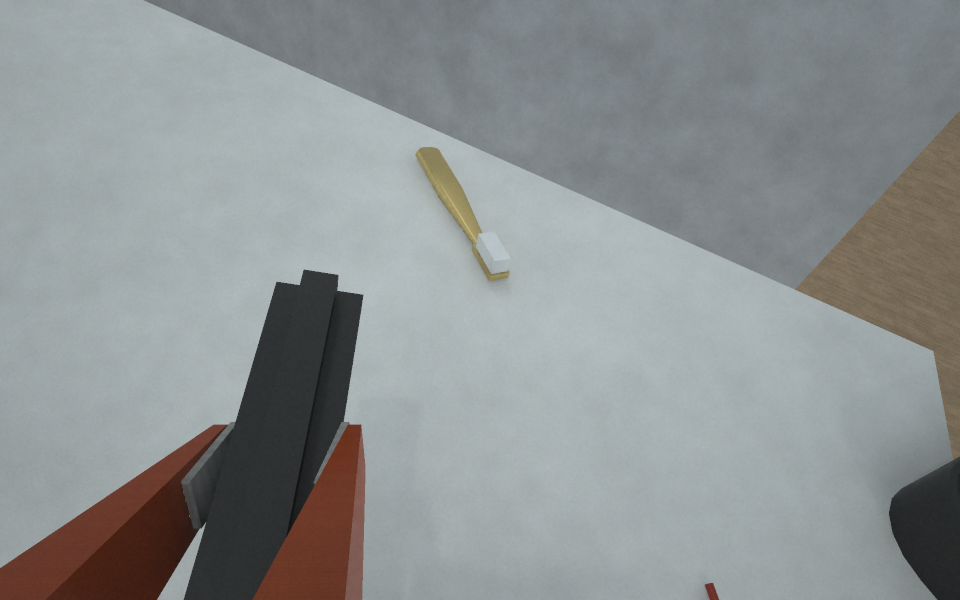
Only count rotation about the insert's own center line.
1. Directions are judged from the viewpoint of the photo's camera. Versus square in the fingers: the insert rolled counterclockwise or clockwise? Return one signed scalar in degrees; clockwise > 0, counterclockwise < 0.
15.6
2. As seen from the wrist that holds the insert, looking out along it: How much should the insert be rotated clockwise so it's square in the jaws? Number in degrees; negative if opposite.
-15.6
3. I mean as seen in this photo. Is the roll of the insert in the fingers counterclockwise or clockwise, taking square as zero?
Clockwise
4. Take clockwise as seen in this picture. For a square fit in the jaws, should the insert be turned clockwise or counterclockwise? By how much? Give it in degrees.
15.6 degrees counterclockwise
